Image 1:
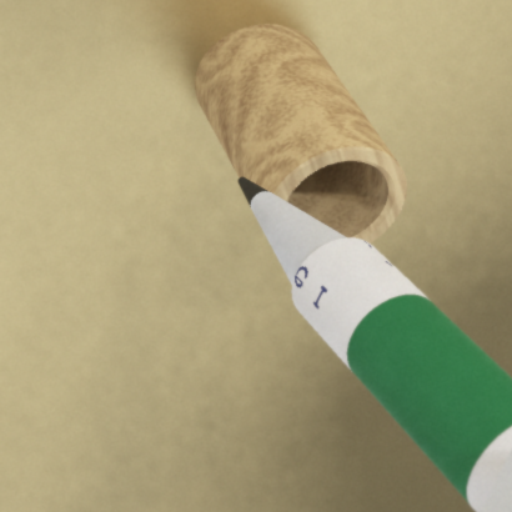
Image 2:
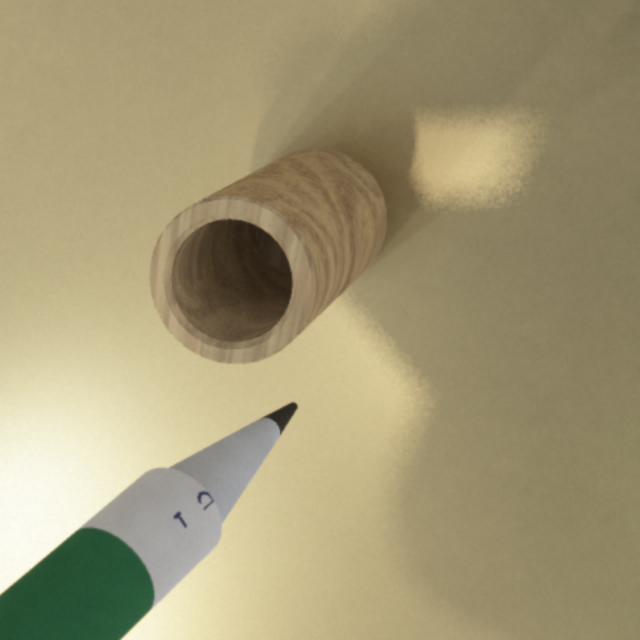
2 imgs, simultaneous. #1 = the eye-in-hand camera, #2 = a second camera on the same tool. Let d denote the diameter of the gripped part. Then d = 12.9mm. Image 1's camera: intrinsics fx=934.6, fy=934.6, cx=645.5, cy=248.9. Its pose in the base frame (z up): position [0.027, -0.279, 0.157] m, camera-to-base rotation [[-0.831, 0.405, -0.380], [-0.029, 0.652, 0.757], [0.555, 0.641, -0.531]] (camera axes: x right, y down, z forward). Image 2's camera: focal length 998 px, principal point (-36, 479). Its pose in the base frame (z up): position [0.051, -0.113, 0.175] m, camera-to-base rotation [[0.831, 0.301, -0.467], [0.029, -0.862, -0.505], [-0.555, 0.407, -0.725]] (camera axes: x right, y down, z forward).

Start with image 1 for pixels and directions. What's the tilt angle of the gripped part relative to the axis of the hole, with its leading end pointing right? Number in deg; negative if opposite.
-9
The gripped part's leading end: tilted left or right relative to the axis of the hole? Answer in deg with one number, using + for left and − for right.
9
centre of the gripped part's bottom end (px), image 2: (293, 406)
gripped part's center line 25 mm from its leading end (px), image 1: (317, 259)
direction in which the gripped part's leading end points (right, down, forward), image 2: [0.67, -0.48, 0.57]
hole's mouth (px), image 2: (227, 283)
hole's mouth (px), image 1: (340, 206)
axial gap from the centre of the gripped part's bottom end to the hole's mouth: 1.8 mm
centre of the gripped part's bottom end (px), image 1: (241, 180)
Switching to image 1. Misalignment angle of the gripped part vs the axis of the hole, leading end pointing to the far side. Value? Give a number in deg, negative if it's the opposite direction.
7
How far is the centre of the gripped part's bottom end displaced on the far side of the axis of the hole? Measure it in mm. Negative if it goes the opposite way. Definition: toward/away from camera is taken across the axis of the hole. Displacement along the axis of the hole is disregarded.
-16.5
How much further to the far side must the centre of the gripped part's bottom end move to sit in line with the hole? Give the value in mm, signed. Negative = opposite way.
16.5
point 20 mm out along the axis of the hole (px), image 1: (388, 283)
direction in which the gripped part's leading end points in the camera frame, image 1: [-0.67, -0.48, 0.57]
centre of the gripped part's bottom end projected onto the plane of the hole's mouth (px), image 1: (237, 173)
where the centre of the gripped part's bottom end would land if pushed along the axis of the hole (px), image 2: (297, 401)
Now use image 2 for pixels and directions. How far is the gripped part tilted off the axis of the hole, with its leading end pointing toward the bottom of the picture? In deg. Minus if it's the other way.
-8
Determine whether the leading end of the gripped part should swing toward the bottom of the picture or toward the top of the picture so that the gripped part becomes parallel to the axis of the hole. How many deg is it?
8 degrees down
